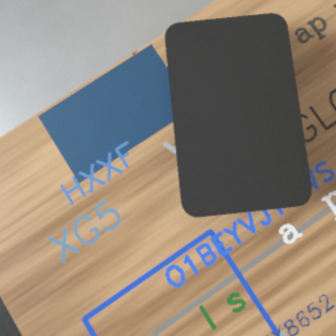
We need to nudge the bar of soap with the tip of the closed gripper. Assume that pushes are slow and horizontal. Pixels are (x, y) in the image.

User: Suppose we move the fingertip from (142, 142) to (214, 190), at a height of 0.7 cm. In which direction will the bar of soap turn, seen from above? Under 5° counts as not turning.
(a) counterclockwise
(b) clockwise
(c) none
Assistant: a
